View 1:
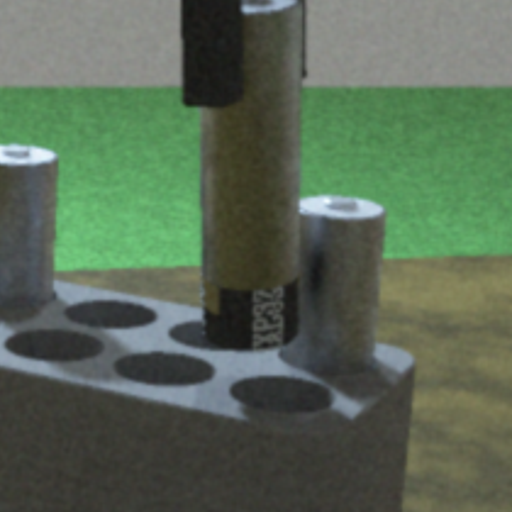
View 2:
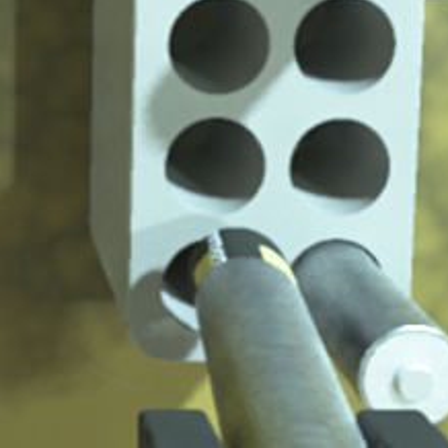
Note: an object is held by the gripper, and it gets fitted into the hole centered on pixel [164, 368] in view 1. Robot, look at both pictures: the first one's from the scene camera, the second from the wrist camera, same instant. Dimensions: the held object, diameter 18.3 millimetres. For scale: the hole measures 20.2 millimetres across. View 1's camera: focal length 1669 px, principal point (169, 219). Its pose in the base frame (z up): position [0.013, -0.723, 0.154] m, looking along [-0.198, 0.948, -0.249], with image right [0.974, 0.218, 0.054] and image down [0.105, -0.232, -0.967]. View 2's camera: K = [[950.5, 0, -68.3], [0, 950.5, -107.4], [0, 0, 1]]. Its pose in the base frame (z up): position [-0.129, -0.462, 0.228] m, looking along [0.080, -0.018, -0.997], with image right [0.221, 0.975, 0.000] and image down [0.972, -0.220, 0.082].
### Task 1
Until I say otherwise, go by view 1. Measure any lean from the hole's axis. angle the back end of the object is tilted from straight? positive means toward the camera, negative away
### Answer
+9°
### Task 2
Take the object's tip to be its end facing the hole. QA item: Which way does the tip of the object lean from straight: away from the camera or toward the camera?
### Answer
The tip leans 9° away from the camera.
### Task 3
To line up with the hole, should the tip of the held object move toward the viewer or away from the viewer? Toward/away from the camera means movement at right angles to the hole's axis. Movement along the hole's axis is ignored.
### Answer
away
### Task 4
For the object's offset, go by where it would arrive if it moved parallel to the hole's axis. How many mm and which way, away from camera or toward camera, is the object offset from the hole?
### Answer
5.0 mm toward the camera.
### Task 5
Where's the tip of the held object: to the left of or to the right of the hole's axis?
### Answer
right
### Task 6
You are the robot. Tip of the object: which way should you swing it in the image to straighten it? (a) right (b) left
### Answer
b
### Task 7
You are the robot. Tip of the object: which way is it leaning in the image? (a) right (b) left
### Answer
a
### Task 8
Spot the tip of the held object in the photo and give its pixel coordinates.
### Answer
(250, 331)
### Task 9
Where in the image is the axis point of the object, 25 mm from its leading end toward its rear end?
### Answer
(250, 210)
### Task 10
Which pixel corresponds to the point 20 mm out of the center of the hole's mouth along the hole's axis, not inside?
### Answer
(170, 269)
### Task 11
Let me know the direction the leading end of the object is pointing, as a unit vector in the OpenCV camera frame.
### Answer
[0.02, 0.92, 0.39]
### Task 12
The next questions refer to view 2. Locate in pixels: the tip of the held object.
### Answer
(237, 272)
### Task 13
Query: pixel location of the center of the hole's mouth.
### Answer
(215, 166)
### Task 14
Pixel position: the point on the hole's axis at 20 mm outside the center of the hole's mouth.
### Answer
(248, 208)
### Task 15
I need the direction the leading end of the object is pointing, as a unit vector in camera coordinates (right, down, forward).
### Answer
[0.17, -0.08, 0.98]
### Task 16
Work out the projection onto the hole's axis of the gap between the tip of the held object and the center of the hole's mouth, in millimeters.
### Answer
10.3
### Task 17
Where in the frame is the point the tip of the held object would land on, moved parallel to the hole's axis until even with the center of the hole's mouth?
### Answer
(221, 247)
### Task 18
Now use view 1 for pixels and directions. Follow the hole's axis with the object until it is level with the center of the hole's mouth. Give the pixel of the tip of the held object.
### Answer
(246, 382)
